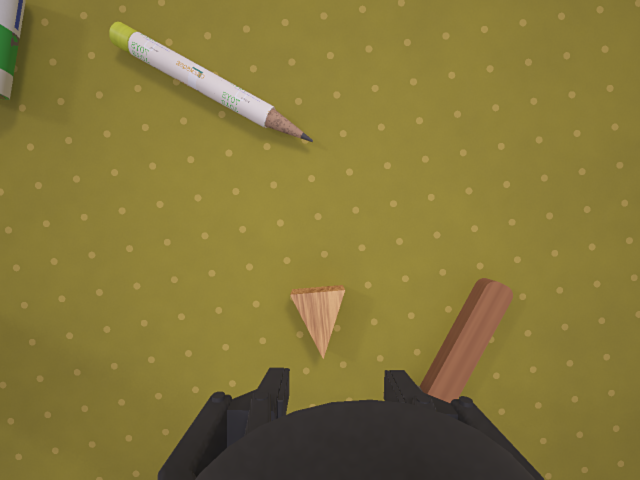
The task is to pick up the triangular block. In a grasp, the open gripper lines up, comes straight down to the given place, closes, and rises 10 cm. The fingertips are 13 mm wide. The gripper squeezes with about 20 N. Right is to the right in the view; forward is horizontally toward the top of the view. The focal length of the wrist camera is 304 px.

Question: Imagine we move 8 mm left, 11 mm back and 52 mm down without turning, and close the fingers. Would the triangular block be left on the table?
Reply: No

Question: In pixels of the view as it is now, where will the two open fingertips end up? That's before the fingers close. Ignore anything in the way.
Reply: [284, 356] and [351, 357]

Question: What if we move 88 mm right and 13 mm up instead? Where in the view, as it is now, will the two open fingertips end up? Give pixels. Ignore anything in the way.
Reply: [505, 398] and [608, 400]

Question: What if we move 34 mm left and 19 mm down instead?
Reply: [226, 363] and [309, 365]
